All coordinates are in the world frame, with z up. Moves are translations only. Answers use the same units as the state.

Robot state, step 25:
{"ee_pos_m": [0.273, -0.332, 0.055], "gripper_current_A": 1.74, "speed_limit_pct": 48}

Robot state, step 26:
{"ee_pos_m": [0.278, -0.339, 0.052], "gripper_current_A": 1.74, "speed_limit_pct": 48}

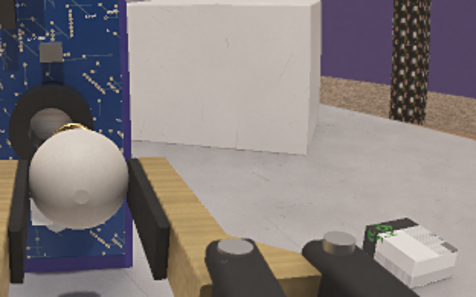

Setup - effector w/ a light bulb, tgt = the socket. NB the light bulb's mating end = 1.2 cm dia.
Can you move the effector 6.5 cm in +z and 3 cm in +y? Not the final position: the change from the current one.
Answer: [0.000, 0.030, 0.065]
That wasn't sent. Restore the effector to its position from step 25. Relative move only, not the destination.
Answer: [-0.005, 0.007, 0.003]
